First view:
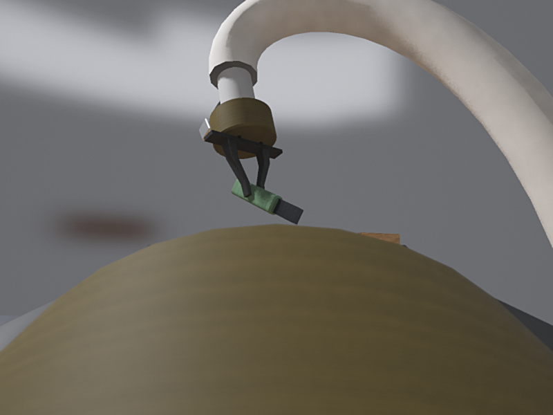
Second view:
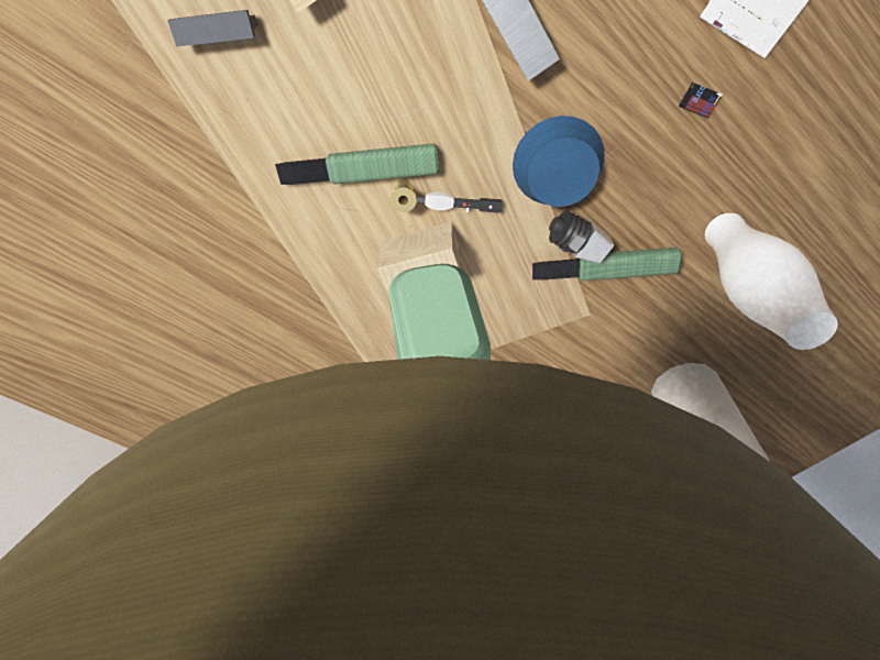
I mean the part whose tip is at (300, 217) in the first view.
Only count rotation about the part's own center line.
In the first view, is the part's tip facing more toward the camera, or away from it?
toward
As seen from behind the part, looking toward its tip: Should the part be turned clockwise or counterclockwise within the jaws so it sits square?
clockwise
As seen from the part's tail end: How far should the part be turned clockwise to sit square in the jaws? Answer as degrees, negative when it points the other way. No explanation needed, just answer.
+12
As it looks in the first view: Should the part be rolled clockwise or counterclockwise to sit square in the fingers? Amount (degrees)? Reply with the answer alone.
counterclockwise, 12°
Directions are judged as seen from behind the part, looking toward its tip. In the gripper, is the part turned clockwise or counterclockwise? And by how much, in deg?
counterclockwise, 12°
